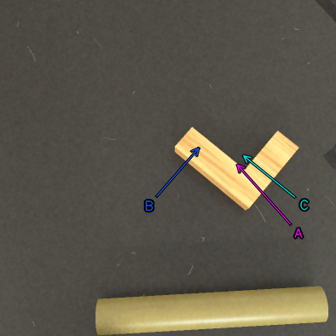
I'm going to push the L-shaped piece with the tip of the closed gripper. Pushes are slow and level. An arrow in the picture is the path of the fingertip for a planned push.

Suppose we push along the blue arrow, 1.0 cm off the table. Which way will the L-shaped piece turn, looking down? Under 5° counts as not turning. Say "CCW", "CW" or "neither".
CW
